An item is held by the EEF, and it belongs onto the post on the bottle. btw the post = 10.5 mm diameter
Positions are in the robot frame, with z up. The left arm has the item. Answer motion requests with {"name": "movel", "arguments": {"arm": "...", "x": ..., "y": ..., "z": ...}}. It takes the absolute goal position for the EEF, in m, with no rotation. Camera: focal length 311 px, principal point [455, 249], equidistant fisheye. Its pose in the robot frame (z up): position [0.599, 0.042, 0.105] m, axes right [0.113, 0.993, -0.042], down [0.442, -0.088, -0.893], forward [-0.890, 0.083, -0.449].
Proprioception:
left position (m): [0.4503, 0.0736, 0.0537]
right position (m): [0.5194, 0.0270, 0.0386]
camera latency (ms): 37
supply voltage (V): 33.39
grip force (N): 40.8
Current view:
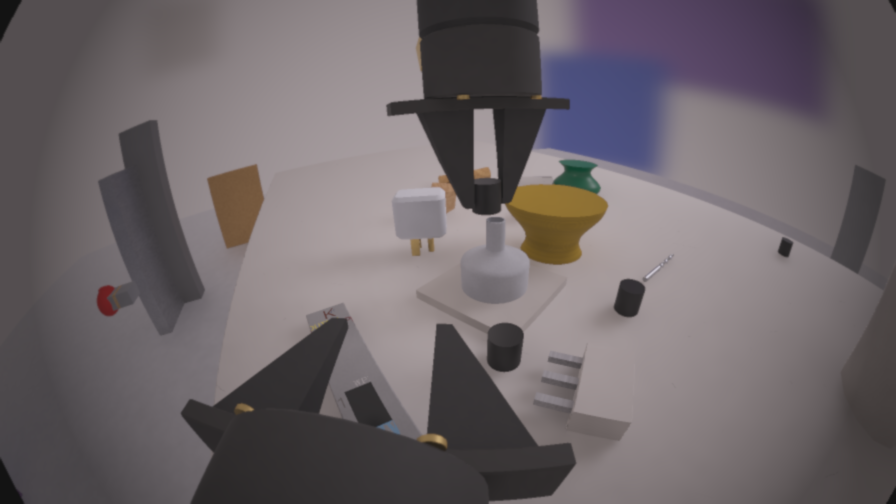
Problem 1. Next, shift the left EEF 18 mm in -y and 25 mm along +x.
{"name": "movel", "arguments": {"arm": "left", "x": 0.4753, "y": 0.0556, "z": 0.0537}}
